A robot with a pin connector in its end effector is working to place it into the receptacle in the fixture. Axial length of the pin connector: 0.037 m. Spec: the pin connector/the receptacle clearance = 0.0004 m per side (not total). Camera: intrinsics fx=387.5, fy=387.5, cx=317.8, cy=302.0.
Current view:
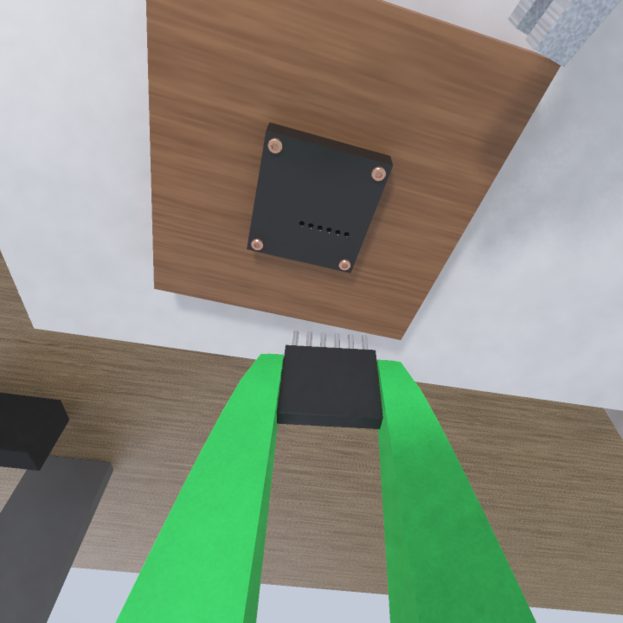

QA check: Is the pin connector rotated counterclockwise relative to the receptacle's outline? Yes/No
Yes
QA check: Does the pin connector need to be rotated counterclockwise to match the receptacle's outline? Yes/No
No
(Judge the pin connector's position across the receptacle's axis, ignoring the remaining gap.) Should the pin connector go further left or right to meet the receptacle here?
left
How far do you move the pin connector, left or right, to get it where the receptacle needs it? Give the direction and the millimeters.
3.7 mm left
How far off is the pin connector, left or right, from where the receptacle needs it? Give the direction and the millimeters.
3.7 mm right
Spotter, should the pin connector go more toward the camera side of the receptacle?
No
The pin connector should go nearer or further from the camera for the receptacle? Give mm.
Further, 5.2 mm.
